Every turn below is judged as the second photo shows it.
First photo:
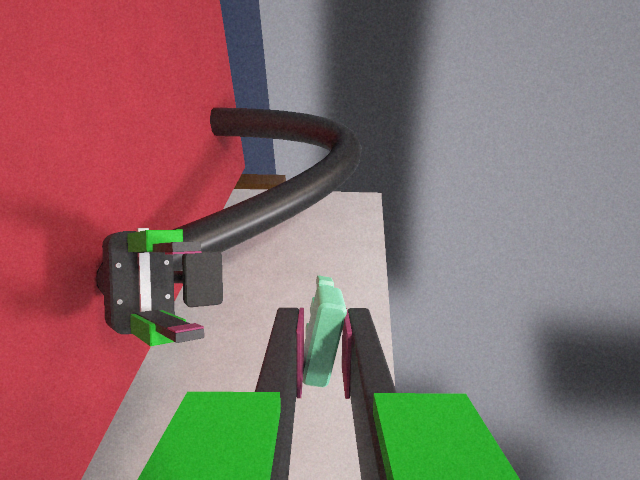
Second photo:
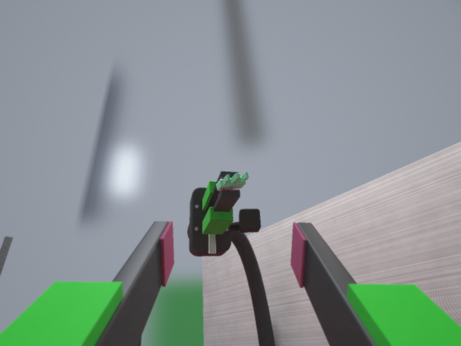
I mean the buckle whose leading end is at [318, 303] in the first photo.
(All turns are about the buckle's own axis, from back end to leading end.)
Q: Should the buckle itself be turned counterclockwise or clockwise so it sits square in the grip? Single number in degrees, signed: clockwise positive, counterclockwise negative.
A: 11.2
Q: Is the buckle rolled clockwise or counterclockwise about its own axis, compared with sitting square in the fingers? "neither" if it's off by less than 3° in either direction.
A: Counterclockwise
